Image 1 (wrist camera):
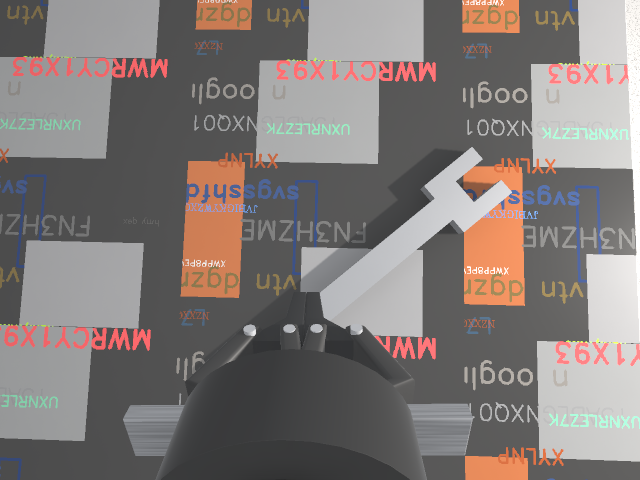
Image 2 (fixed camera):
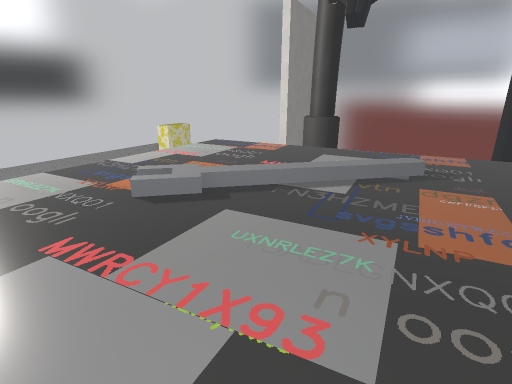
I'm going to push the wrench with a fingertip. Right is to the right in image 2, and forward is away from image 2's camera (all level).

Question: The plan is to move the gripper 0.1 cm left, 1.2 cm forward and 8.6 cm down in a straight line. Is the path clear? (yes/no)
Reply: yes
